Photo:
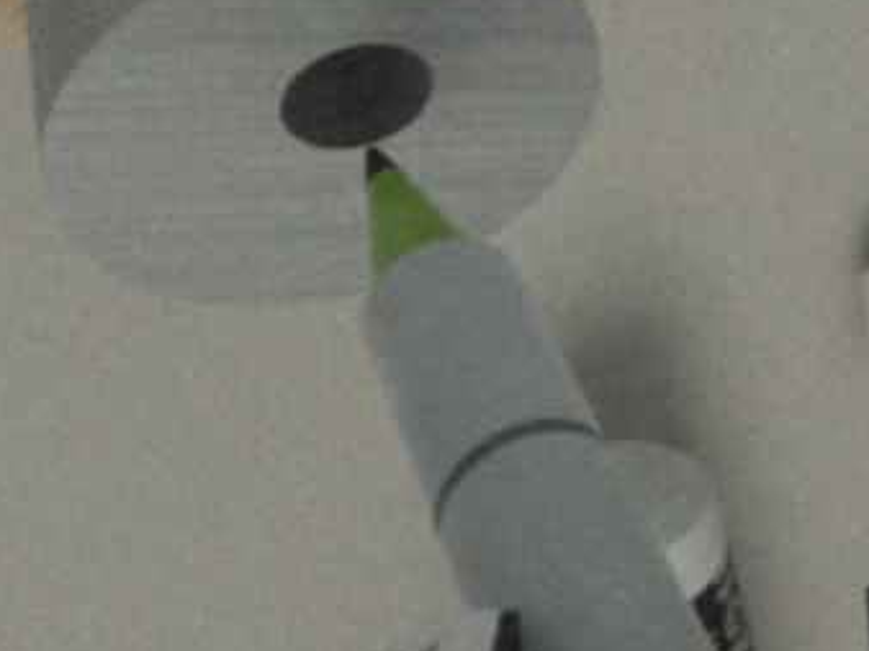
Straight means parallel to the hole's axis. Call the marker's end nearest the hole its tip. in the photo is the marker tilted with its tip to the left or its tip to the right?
left
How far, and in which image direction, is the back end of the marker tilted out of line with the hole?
6° to the right
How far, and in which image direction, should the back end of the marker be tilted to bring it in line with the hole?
6° to the left
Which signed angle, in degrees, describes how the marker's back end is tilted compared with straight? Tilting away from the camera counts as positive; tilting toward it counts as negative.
-14°
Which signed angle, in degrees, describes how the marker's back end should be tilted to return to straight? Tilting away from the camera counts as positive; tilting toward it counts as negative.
+14°
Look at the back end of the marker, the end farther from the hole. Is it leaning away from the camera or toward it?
Toward it
